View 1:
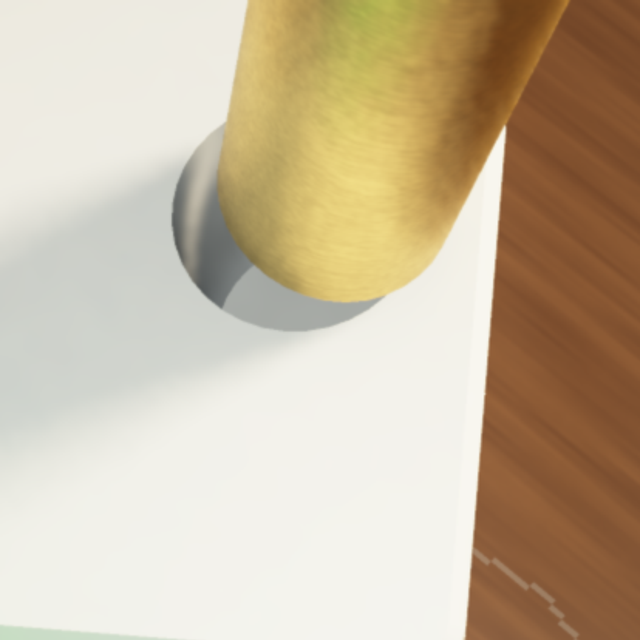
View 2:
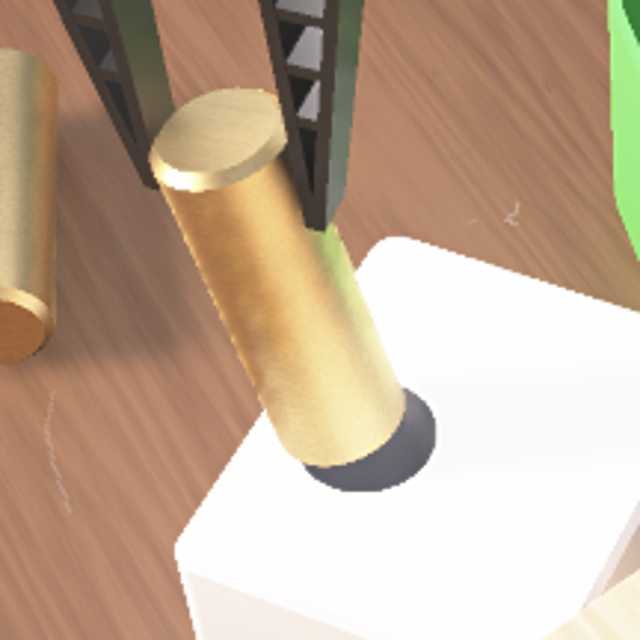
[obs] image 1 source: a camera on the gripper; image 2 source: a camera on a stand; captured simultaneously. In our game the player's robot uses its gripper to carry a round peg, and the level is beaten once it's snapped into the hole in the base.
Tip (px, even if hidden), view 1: (334, 197)
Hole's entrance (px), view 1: (297, 213)
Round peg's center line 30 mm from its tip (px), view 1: (382, 56)
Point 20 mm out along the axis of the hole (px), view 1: (280, 125)
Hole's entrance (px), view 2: (366, 436)
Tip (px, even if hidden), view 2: (343, 421)
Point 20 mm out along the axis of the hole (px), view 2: (356, 371)
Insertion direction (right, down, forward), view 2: [0.04, 0.65, 0.76]
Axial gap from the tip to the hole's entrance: 3 mm
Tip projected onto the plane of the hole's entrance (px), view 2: (345, 431)
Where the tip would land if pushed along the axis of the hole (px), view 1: (336, 210)
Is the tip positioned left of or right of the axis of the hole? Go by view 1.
Right
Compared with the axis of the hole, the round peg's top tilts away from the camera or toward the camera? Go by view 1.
Toward
